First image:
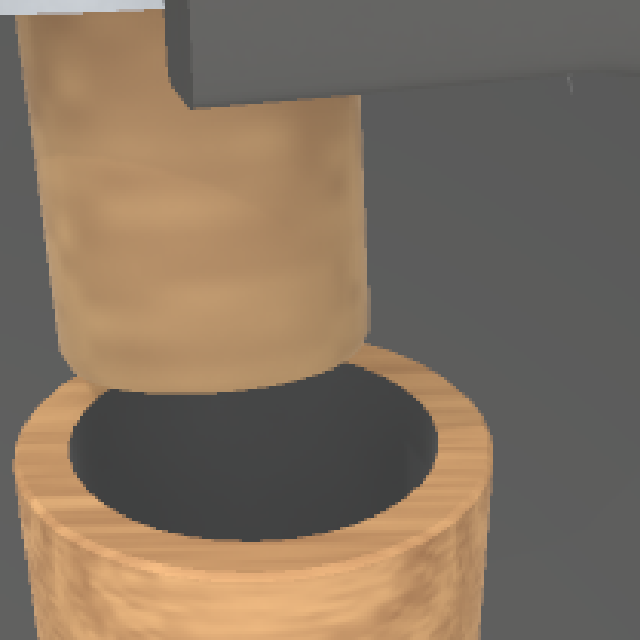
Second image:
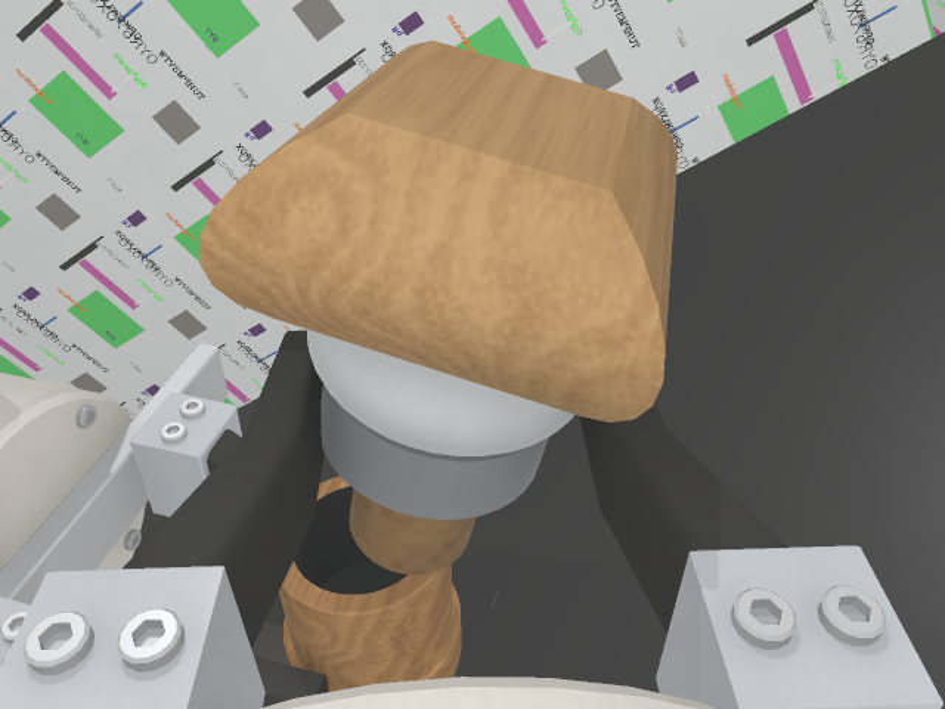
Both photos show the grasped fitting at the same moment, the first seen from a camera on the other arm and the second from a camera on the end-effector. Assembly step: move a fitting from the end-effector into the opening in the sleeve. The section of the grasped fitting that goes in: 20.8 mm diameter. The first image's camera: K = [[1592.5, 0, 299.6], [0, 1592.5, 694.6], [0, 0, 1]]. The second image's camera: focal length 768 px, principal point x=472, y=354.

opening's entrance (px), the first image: x=254, y=437
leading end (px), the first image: x=216, y=348
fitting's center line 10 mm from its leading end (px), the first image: x=203, y=196
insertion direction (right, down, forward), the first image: [0.01, 0.77, 0.64]
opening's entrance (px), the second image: x=360, y=535
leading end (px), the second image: x=409, y=525
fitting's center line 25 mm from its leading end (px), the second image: x=434, y=419
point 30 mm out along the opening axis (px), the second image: x=341, y=404
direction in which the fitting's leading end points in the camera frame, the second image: [-0.20, 0.77, 0.60]
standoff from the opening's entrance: 2.2 mm
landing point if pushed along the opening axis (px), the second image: x=410, y=533
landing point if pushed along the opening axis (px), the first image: x=217, y=377

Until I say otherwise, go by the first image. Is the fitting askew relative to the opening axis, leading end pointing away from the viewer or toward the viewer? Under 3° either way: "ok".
toward

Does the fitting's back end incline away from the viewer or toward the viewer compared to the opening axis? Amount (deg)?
away, 12°

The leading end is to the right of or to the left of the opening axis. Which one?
left

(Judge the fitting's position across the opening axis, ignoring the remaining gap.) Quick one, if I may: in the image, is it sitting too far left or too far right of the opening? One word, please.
left

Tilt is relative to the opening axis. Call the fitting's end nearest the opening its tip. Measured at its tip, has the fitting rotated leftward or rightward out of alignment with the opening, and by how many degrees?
Rightward, 3°

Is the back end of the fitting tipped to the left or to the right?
left

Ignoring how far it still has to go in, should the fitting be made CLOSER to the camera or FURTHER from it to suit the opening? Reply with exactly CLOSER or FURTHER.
CLOSER

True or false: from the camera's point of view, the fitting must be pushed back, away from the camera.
False

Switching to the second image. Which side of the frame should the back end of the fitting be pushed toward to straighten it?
Left

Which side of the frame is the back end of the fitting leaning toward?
Right

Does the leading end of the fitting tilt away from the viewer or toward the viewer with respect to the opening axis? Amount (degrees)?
away, 2°

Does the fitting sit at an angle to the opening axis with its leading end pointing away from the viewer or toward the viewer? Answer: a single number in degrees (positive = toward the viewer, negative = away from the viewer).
-2
